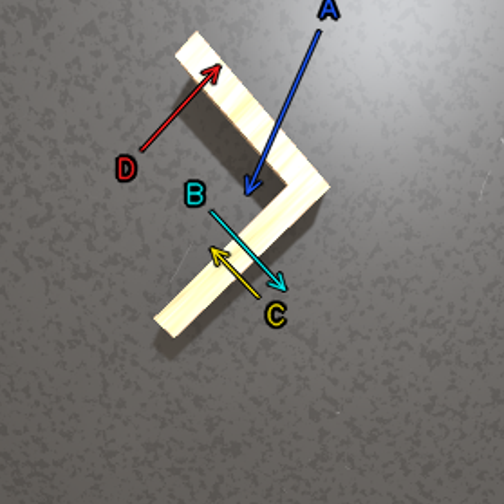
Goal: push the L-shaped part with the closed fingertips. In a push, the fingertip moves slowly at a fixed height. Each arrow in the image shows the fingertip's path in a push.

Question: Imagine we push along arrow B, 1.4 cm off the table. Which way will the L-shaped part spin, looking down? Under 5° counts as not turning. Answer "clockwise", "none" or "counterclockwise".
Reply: counterclockwise
